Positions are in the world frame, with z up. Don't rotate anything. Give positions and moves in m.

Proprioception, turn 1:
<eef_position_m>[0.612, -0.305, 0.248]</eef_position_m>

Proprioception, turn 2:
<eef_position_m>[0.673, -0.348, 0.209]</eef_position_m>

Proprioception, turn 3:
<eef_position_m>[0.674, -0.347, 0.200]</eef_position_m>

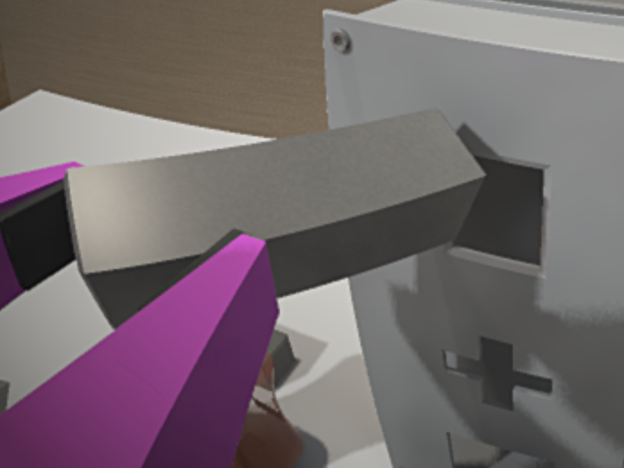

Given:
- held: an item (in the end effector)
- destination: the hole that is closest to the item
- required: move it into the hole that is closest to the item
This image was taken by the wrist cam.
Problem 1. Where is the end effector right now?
[0.674, -0.347, 0.200]
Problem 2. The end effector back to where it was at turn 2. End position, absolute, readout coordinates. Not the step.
[0.673, -0.348, 0.209]
